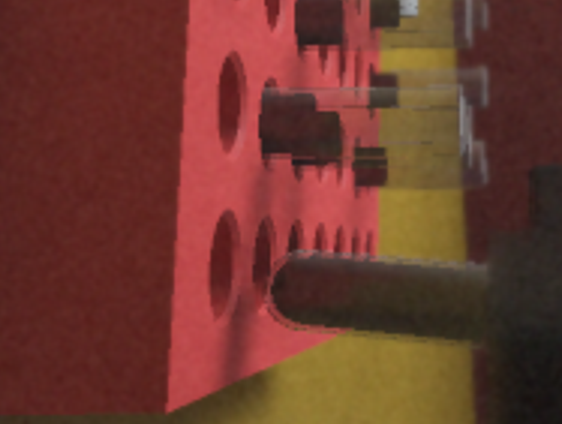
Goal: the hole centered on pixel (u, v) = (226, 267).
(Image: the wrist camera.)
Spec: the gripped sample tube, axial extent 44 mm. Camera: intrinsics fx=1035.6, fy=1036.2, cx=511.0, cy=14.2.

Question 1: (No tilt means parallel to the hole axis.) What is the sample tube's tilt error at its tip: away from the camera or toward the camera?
The tip is off by 10.1° away from the camera.

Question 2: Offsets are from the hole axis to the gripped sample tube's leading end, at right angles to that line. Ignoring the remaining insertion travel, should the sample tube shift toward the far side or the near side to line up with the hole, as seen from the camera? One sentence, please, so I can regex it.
It should shift toward the near side.

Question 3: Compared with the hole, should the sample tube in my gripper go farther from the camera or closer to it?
It should go closer to the camera.

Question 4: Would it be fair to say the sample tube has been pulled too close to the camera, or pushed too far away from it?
pushed

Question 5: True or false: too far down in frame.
True

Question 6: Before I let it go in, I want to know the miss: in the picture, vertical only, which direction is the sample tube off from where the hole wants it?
Down

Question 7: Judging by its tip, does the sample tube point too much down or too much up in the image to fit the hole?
up
